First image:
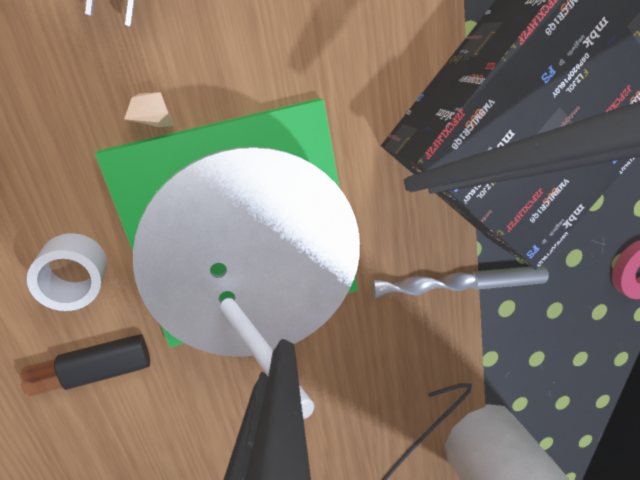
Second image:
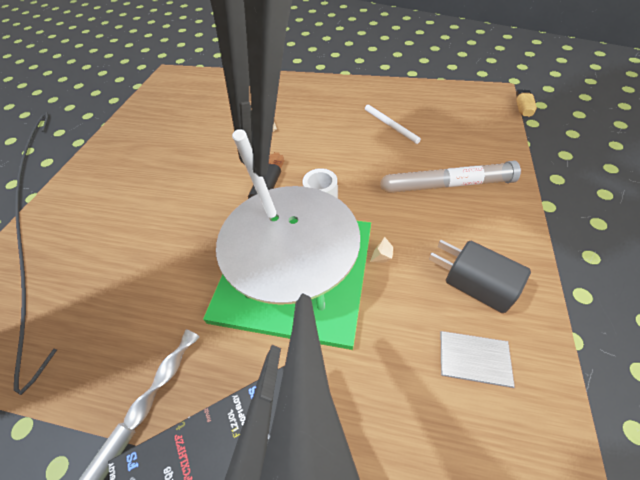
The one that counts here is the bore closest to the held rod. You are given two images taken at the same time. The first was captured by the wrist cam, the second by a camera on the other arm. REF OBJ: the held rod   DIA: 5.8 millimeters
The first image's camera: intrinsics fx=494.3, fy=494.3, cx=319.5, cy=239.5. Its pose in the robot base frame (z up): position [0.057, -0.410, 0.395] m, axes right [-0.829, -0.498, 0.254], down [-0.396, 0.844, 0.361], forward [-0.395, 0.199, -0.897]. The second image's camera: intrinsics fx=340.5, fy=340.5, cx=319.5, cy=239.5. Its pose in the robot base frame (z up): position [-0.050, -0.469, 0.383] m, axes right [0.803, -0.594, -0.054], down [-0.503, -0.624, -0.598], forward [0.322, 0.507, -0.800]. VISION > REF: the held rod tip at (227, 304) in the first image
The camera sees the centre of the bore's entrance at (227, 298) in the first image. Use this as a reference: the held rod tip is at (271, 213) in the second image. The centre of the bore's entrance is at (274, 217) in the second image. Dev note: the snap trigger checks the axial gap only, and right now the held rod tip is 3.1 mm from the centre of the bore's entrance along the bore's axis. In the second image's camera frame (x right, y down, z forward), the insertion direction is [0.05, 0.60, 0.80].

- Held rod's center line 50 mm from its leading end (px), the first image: (275, 370)
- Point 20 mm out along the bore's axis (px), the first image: (231, 324)
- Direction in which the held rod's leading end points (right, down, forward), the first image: [-0.44, -0.28, 0.85]
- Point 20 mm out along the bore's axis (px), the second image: (268, 195)
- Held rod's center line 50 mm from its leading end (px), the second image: (251, 164)
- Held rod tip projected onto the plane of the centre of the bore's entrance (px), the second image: (272, 217)
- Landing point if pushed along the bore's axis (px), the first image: (226, 301)

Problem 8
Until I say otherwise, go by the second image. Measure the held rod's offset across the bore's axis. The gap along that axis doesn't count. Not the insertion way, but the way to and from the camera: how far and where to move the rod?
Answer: 0.9 mm closer to the camera

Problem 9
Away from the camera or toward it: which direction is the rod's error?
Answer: Away from the camera.

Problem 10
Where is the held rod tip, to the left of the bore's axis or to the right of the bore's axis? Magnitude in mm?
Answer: Left, 0.9 mm

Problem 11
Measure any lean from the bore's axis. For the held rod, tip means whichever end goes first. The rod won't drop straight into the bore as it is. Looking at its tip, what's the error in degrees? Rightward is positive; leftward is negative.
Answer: +4.3°

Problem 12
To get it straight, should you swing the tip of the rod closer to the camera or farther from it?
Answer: closer

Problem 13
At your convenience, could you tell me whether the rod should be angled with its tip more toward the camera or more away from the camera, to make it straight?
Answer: Toward

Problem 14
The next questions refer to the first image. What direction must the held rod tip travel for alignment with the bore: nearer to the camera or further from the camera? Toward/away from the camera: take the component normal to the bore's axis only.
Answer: Nearer

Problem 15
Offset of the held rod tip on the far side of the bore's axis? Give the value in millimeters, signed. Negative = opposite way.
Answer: 1.2

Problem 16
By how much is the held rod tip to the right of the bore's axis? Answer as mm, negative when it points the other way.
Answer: -0.2
